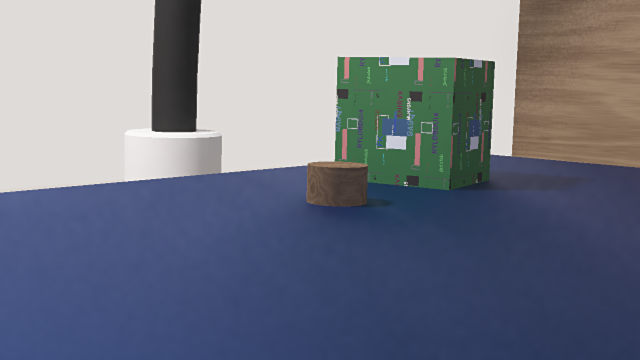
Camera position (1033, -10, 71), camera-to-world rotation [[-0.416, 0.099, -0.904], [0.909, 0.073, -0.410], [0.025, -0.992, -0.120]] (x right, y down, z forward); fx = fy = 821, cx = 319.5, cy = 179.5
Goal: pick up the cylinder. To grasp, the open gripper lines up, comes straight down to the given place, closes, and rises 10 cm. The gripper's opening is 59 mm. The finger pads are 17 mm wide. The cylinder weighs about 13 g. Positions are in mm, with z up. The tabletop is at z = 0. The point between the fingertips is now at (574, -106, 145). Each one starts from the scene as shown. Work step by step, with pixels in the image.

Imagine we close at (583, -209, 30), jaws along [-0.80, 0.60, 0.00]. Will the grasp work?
Open fingertips: (284, 150) and (370, 148)
Their height above the table: 30 mm
Way in: clear.
Between the pads: nothing. They close 8 mm short of it.
Answer: No.

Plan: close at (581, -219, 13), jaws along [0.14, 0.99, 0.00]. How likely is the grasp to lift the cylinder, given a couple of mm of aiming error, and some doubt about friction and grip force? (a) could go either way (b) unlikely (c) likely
Open fingertips: (275, 171) and (356, 179)
Their height above the table: 13 mm
Way in: a finger hits the cylinder at (351, 165).
Answer: b
